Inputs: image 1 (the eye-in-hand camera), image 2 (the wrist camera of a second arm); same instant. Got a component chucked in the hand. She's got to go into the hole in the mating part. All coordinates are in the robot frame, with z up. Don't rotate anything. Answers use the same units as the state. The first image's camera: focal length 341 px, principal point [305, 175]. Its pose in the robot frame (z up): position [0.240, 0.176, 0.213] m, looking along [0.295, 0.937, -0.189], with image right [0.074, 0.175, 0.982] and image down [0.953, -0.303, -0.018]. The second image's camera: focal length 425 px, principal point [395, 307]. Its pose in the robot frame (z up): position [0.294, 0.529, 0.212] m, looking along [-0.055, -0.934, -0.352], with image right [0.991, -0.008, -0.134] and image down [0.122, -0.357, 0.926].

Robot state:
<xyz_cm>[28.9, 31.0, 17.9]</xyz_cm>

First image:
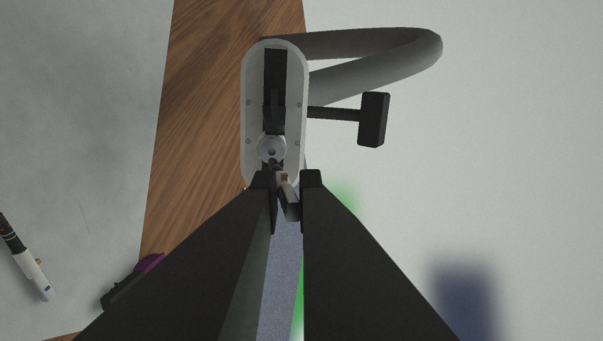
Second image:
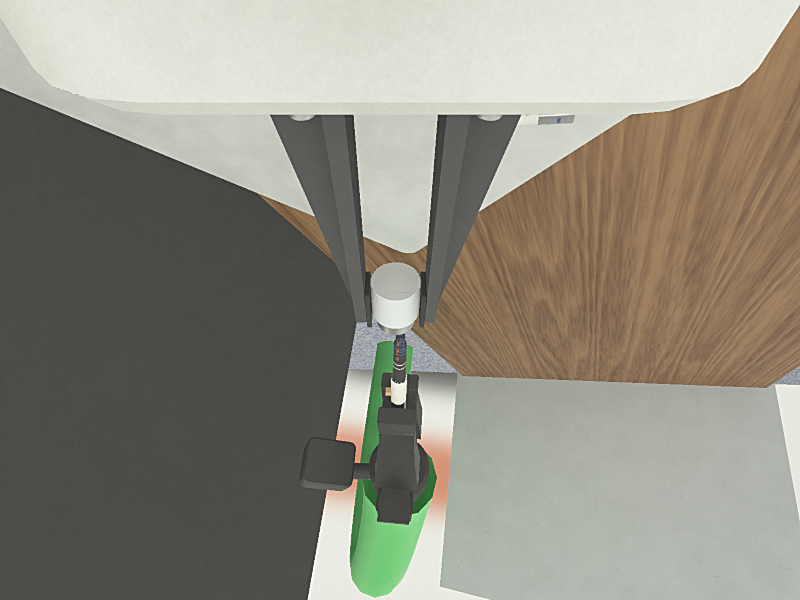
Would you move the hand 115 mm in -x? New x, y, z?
[17.4, 31.0, 17.9]
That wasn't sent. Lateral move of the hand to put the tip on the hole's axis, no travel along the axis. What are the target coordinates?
[28.7, 31.0, 17.9]
